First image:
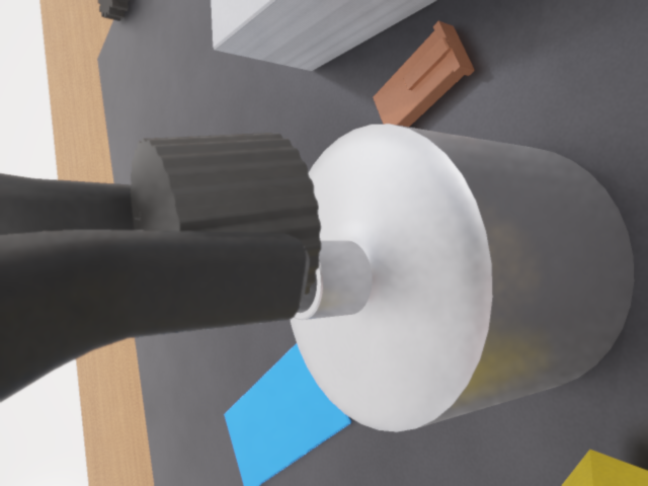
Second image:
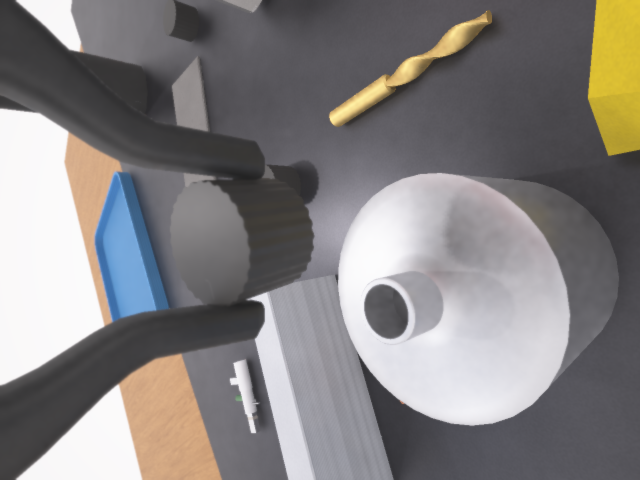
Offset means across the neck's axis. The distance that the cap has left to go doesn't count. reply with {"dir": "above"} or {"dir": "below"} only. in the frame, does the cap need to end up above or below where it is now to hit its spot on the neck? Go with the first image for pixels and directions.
{"dir": "below"}
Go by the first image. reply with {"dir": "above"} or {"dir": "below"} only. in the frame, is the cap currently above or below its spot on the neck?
{"dir": "above"}
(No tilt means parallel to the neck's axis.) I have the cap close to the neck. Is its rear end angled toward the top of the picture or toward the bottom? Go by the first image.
Bottom
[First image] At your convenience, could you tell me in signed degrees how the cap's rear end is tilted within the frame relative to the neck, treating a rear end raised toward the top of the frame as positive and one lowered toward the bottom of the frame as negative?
-7°
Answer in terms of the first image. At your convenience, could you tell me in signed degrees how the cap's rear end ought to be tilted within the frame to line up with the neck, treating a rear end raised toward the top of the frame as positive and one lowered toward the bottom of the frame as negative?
+7°
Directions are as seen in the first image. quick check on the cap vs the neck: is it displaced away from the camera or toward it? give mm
toward the camera, 19.9 mm
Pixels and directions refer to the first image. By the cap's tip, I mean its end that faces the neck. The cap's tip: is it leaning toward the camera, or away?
toward
